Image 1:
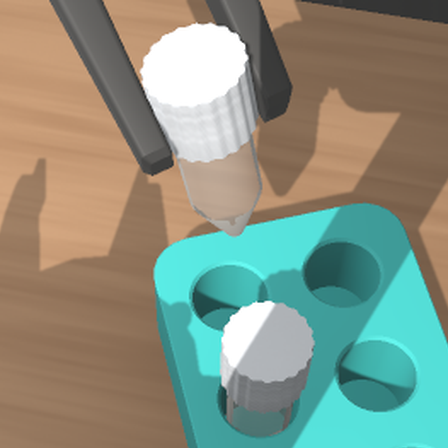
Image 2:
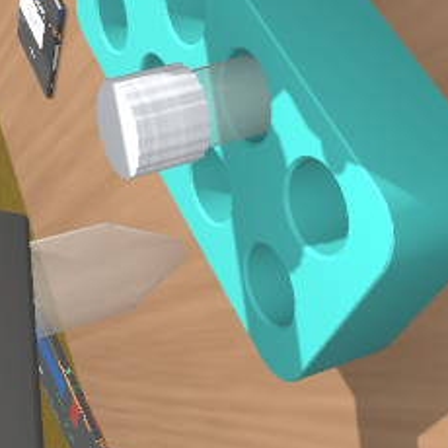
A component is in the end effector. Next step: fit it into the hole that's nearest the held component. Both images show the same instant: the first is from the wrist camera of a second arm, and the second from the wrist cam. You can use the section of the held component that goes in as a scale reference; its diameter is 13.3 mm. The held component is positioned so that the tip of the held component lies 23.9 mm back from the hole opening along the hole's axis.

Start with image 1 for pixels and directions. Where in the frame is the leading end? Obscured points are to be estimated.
(235,229)

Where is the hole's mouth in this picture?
(230,295)

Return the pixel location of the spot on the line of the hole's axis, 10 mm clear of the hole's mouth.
(232,269)

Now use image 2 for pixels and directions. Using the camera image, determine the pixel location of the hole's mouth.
(314,208)

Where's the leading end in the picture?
(180,249)

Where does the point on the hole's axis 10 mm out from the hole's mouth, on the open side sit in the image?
(259,225)

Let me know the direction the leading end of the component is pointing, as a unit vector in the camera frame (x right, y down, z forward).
[0.87, -0.25, 0.43]

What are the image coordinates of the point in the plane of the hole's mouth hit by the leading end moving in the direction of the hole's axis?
(313,209)

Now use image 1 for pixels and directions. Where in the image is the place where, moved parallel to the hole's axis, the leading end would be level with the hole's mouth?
(230,295)

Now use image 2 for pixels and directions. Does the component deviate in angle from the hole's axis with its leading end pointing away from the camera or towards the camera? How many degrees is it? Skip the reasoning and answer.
away, 11°

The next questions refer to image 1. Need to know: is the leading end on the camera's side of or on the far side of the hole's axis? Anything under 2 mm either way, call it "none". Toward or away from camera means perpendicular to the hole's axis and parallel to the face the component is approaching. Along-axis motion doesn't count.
none
